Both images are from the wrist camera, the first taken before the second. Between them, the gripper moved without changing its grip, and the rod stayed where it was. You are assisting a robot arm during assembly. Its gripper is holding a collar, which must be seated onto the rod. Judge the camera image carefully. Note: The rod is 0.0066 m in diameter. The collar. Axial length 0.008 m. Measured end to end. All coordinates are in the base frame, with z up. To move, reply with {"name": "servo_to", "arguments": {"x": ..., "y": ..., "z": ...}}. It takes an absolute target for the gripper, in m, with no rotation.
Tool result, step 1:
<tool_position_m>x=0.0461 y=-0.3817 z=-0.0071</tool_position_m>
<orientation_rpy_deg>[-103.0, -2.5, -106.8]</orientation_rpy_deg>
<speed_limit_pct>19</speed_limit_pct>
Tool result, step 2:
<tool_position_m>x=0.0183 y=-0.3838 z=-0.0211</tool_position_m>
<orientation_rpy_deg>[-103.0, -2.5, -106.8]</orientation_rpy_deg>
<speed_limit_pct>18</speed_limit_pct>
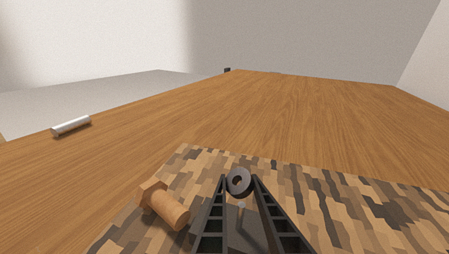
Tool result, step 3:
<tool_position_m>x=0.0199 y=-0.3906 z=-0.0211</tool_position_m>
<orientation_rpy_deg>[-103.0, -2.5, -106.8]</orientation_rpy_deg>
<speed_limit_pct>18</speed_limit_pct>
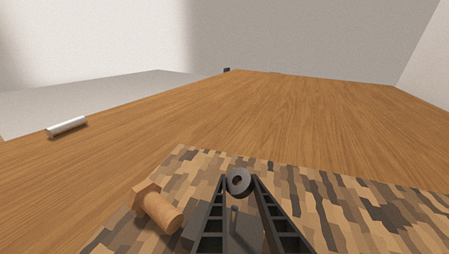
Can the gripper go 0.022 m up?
{"name": "servo_to", "arguments": {"x": 0.0199, "y": -0.3906, "z": 0.0009}}
